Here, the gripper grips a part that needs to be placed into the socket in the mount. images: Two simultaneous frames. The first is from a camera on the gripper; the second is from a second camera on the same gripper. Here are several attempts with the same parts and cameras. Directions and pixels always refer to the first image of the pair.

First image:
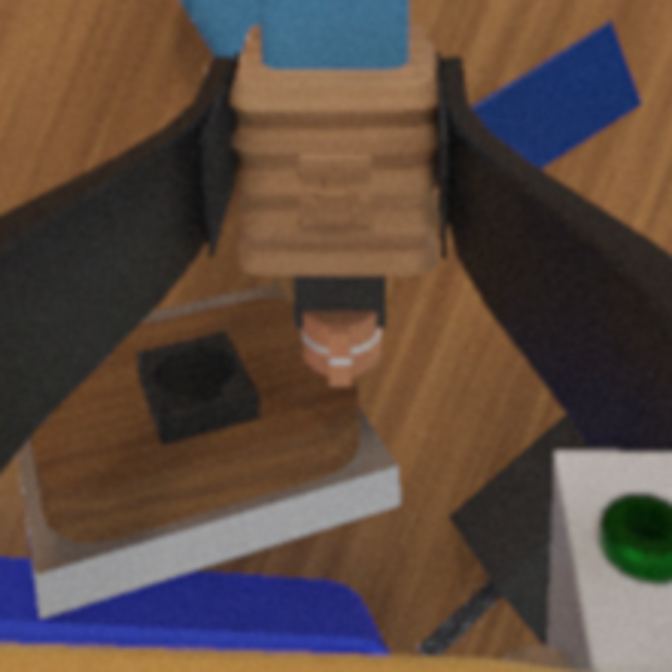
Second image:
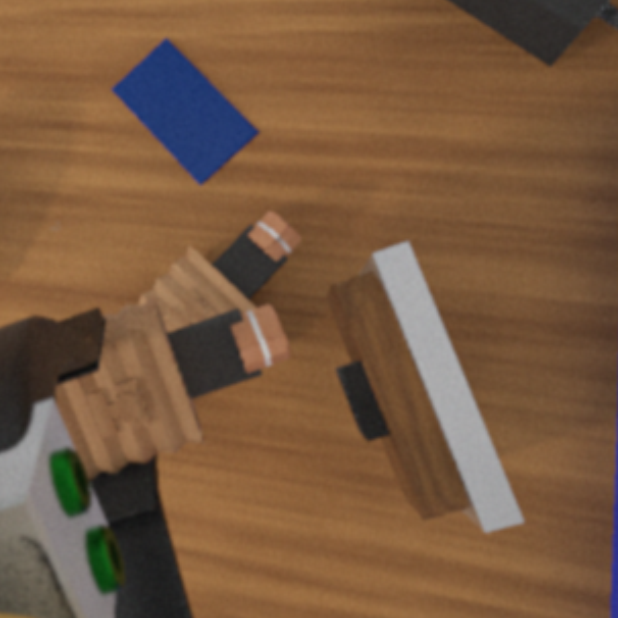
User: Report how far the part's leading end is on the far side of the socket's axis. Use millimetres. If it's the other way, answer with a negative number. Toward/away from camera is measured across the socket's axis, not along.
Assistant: -14

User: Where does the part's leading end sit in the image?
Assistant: [341, 352]

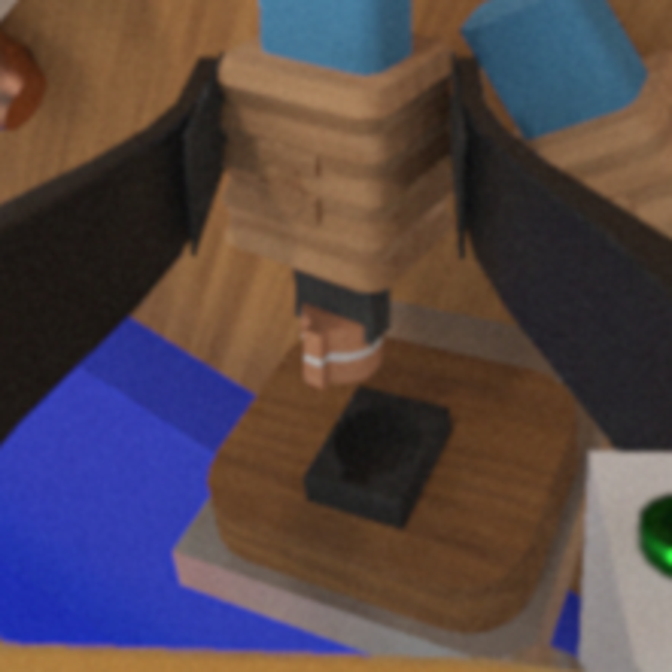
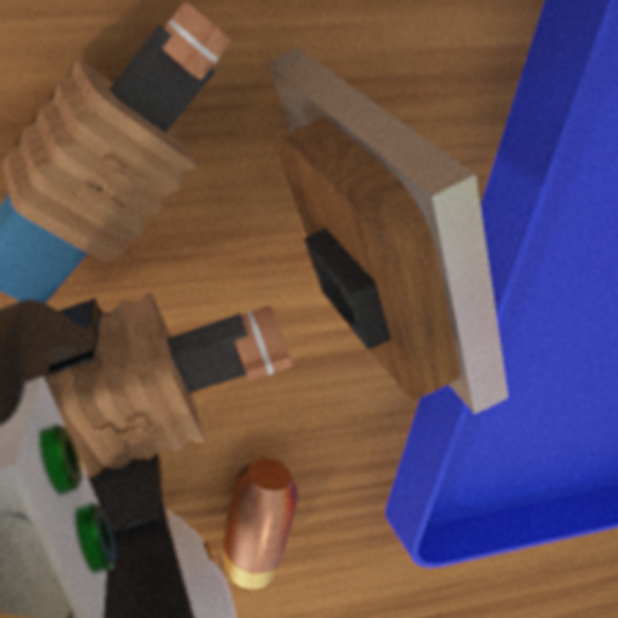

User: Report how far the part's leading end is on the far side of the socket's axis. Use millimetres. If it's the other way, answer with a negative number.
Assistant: 5

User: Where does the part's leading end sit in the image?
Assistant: [343, 359]

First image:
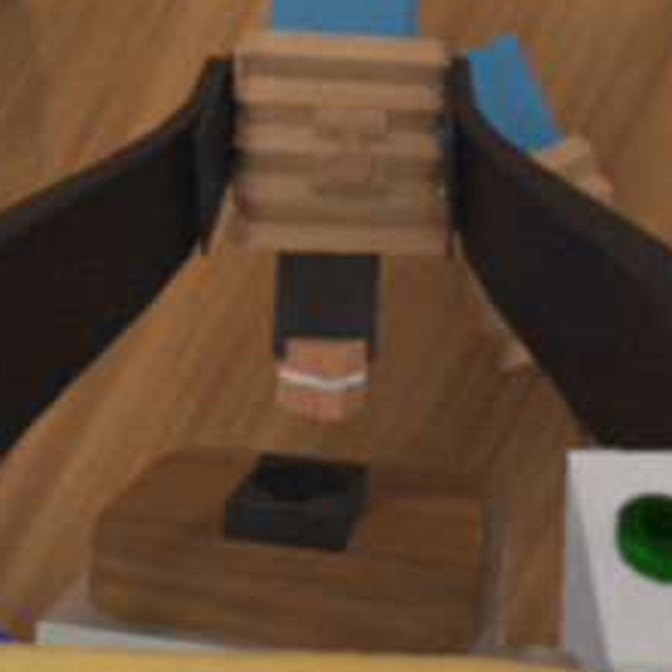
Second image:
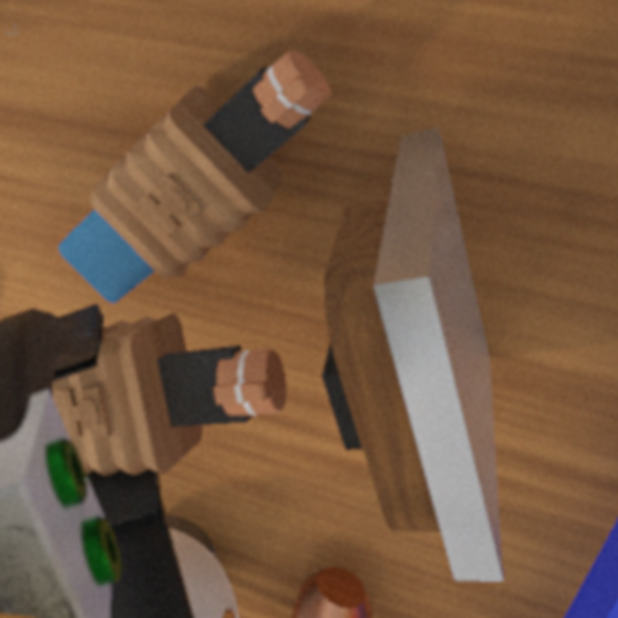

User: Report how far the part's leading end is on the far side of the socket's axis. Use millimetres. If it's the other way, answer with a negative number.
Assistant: -3

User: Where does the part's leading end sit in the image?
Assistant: [320, 405]

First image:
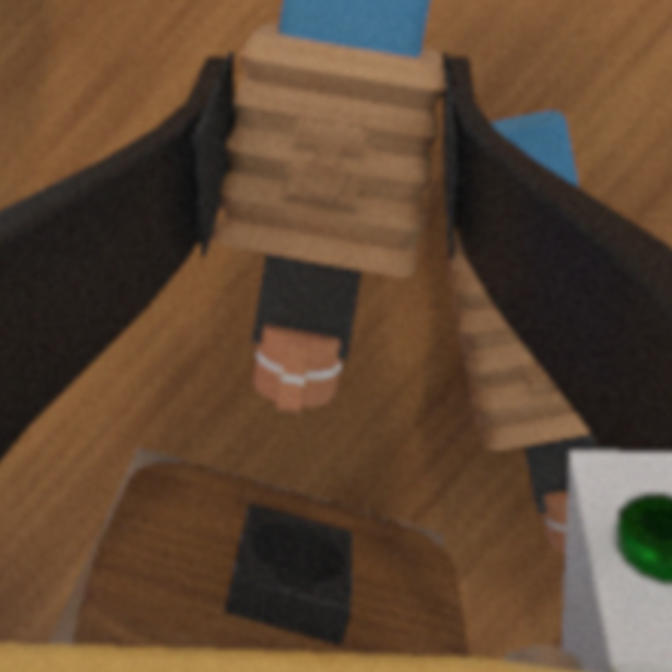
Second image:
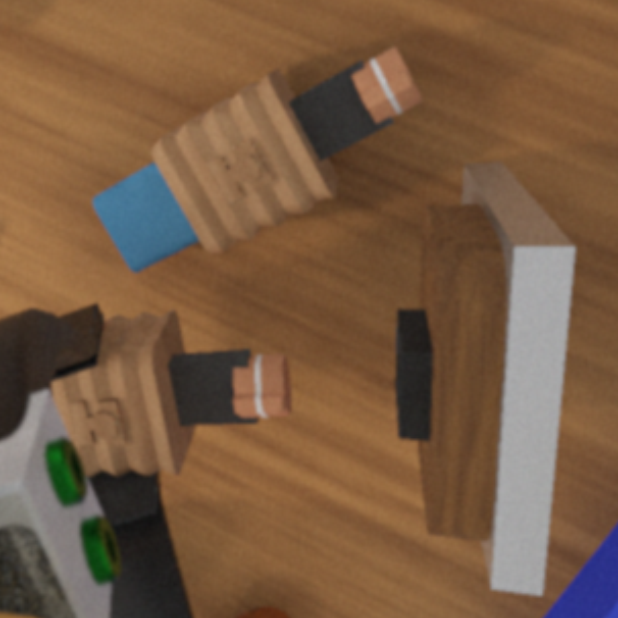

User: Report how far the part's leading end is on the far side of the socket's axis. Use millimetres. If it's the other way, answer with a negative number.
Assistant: 5

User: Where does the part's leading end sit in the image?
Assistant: [293, 389]
